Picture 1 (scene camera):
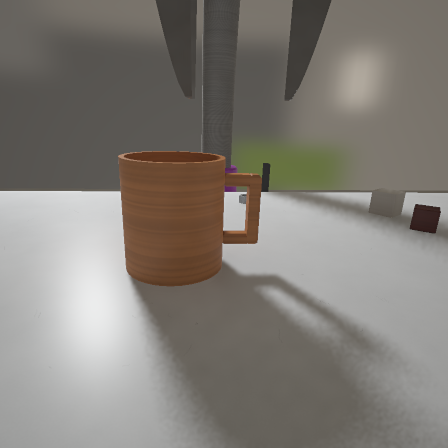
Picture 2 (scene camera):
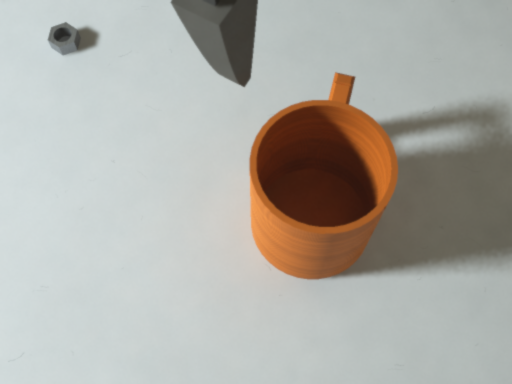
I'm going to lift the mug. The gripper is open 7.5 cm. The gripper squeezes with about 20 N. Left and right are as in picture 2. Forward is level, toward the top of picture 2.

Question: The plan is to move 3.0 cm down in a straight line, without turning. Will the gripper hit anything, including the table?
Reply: No
